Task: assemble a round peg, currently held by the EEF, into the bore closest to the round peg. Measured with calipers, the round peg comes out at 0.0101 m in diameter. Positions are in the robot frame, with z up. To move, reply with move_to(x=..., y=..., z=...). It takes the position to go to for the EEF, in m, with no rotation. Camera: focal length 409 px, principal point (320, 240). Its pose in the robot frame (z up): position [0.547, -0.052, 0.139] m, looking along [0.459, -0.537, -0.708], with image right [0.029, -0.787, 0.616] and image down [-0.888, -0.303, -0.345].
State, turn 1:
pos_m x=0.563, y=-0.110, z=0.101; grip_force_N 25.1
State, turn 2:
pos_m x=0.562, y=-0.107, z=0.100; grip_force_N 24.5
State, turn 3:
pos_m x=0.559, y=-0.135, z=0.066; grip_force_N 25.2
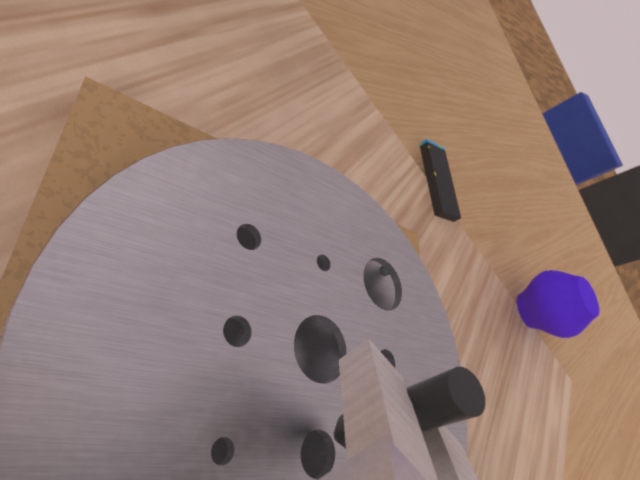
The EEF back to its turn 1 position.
move_to(x=0.563, y=-0.110, z=0.101)
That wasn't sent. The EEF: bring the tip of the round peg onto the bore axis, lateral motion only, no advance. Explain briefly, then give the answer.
Now at x=0.559, y=-0.135, z=0.066
Move by x=-0.005, y=0.004, z=0.000
x: 0.559 - 0.005 = 0.554
y: -0.135 + 0.004 = -0.131
z: 0.066 + 0.000 = 0.066
Final answer: move_to(x=0.554, y=-0.131, z=0.066)
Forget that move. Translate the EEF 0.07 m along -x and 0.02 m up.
move_to(x=0.489, y=-0.135, z=0.086)
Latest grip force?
25.2 N
